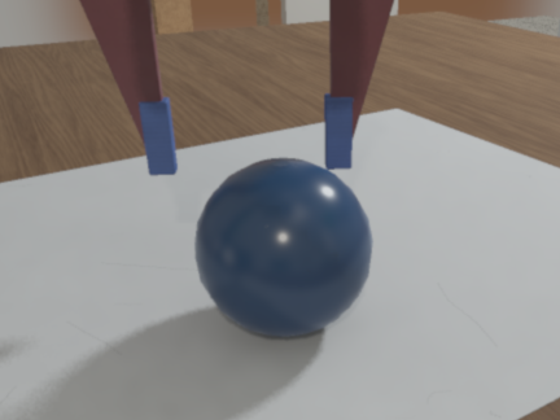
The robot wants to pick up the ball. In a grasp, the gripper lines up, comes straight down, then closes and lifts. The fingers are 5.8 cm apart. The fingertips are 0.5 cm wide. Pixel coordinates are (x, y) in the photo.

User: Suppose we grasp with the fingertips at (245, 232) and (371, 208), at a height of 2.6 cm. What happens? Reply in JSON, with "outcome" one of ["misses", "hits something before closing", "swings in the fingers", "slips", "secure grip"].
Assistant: {"outcome": "hits something before closing"}
